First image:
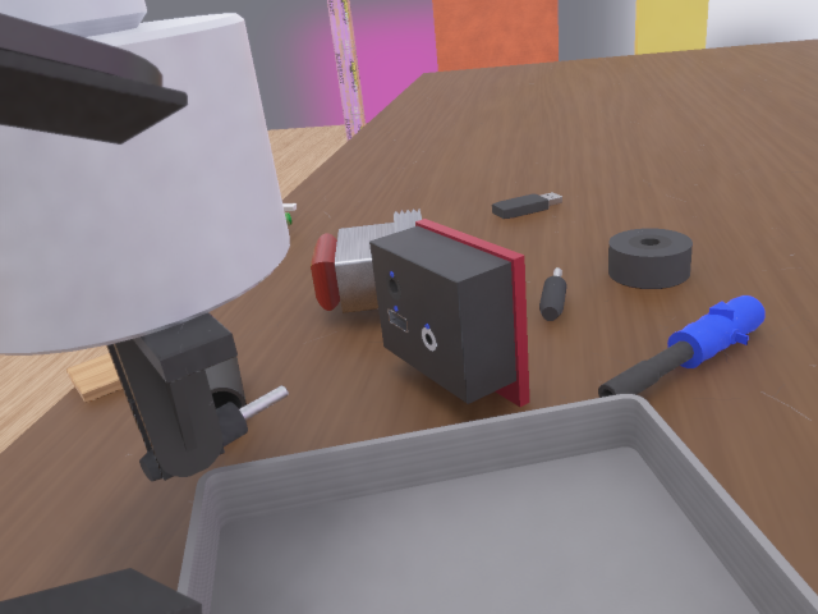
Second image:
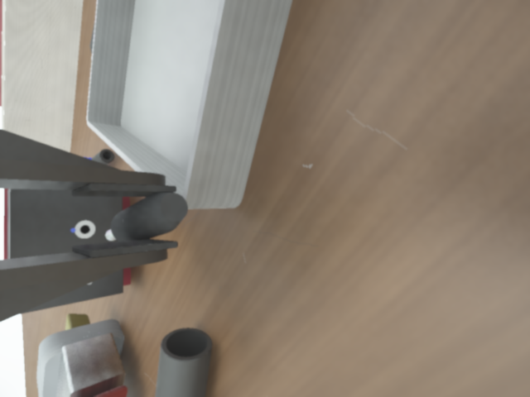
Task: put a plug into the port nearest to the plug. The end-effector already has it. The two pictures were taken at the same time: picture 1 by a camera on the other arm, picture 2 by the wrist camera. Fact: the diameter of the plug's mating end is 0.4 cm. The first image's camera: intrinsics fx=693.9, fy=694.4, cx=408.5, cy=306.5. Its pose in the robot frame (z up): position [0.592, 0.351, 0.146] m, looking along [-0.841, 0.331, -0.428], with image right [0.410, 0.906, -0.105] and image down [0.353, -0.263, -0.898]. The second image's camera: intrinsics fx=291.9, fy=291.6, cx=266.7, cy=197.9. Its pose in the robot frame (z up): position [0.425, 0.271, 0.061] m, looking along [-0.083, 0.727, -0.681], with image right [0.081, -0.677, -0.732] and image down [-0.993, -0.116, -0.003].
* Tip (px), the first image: (285, 390)
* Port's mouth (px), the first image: (429, 339)
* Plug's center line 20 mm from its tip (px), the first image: (231, 421)
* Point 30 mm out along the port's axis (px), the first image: (356, 369)
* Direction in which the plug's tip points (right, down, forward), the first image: [0.71, -0.40, 0.59]
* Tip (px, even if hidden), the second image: (111, 235)
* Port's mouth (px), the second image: (85, 229)
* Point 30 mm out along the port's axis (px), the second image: (101, 231)
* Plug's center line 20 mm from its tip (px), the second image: (132, 226)
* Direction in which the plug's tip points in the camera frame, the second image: [-0.69, 0.23, 0.69]
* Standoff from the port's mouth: 56 mm
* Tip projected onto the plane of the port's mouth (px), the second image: (78, 229)
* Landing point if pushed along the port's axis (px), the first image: (428, 332)
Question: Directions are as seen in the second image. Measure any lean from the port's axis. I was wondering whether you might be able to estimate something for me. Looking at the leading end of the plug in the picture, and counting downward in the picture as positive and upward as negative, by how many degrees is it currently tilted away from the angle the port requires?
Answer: +11°
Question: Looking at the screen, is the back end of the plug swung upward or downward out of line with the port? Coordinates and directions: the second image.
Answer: upward
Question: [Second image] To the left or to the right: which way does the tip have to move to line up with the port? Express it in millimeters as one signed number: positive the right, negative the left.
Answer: 3
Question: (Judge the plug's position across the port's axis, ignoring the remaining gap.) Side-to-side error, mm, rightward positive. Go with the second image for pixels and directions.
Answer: -3 mm
